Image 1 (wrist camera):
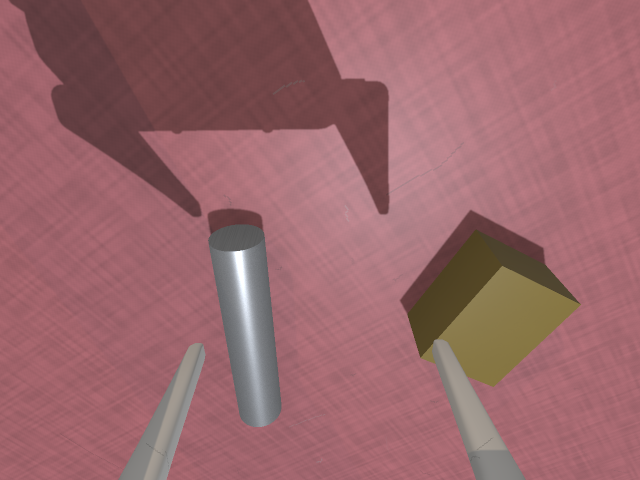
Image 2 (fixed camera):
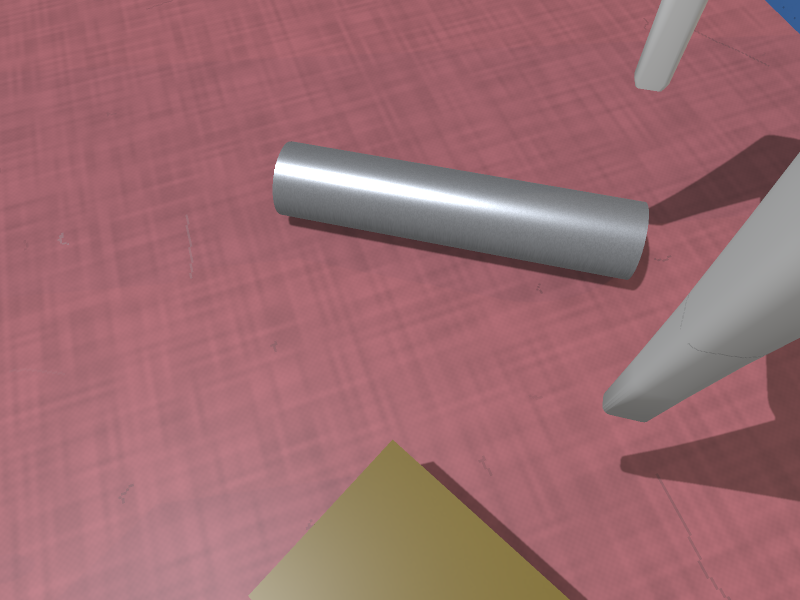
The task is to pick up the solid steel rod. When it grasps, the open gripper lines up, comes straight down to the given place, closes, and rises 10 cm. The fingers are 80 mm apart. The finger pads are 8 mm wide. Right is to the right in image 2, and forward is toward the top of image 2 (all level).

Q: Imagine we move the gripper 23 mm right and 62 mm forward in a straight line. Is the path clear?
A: Yes.
